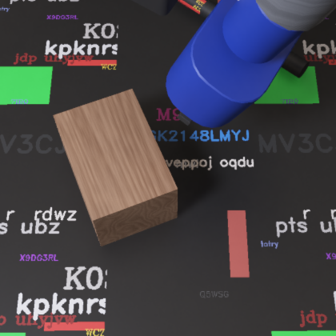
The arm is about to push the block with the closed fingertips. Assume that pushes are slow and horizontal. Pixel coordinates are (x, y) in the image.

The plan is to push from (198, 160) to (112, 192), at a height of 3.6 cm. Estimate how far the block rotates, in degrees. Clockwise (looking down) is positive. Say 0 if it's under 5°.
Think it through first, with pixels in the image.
In the image, it goes mostly left.
The center of mass is at (116, 167). Projected to the push's height, it's at (115, 162).
The push's line passes below the center of mass.
Pushing left, below the center of mass, turns it clockwise.
Answer: 42
